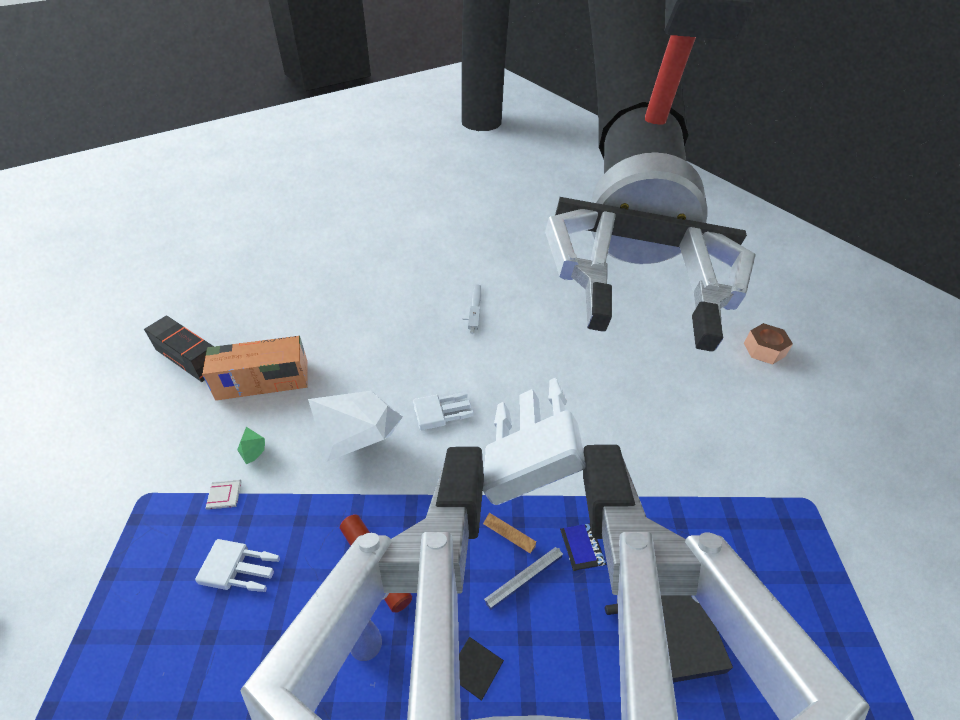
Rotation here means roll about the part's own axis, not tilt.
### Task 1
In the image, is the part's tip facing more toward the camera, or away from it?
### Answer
Away
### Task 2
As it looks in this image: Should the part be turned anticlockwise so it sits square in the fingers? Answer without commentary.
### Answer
No
